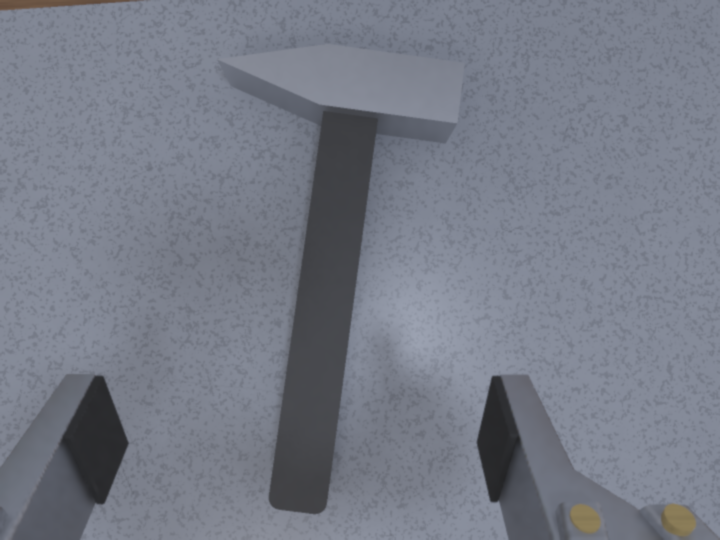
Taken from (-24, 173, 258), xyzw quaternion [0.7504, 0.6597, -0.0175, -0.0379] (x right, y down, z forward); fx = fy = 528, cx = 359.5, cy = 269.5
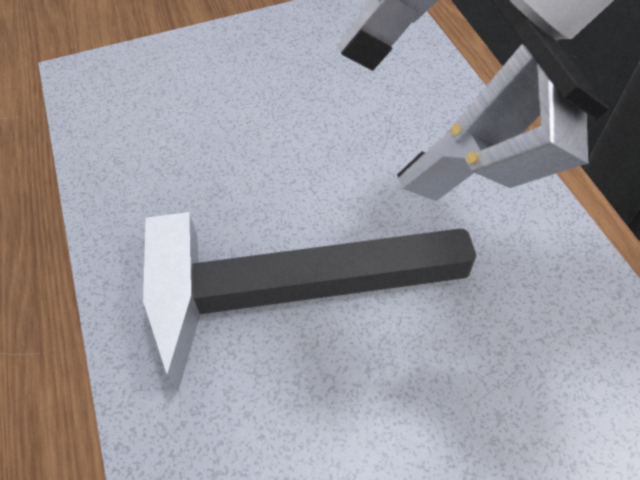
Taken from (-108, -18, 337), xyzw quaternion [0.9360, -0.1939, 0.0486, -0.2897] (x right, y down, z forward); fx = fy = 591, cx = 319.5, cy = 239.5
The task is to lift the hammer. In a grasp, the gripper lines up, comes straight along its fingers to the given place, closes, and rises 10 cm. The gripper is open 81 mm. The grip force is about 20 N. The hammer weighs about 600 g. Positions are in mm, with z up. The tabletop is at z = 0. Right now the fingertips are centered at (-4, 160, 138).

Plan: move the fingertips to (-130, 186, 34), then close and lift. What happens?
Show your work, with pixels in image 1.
Open fingertips: (254, 68) and (438, 71)
Their height above the table: 34 mm
Way in: a finger hits the hammer at (442, 98).
Answer: A finger hits the hammer on the way in.

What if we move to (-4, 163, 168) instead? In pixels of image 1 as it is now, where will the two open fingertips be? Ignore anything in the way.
(55, 441) and (544, 440)

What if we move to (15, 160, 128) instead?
(144, 482) and (483, 480)

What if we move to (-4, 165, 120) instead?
(166, 397) and (483, 397)
